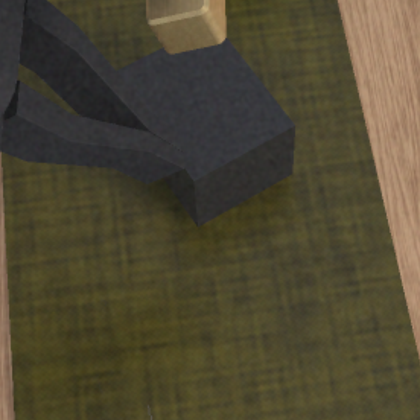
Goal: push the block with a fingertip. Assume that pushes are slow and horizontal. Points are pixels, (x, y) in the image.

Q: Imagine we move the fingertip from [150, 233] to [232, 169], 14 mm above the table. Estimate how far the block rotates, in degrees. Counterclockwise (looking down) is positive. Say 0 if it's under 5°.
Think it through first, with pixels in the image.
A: In the image, it goes mostly right.
The center of mass is at [206, 123]. Projected to the push's height, it's at [206, 134].
The push's line passes below the center of mass.
Pushing right, below the center of mass, turns it counterclockwise.
Answer: 37
